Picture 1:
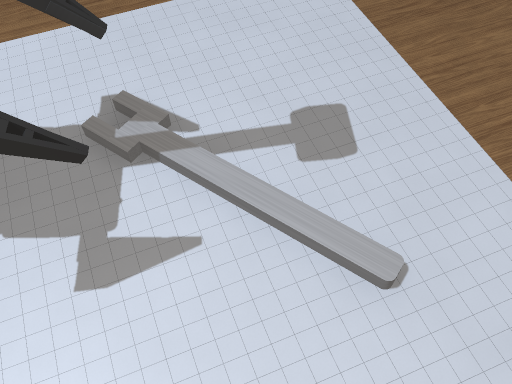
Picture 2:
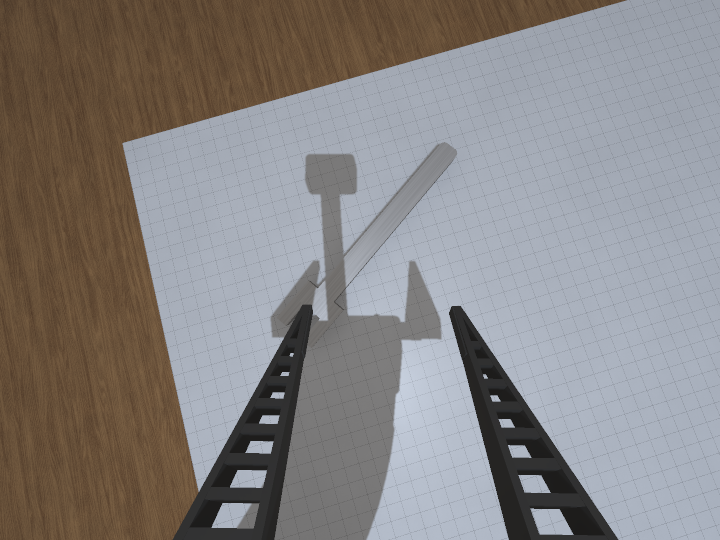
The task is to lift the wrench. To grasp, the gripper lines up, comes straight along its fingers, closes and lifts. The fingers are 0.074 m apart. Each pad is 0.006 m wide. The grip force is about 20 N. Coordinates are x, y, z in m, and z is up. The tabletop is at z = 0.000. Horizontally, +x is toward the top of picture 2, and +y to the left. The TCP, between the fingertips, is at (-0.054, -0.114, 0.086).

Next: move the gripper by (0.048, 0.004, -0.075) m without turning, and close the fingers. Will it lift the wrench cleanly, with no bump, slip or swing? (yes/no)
no

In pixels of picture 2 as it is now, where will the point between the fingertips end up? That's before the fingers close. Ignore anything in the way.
(370, 246)

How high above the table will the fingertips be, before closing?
0.011 m
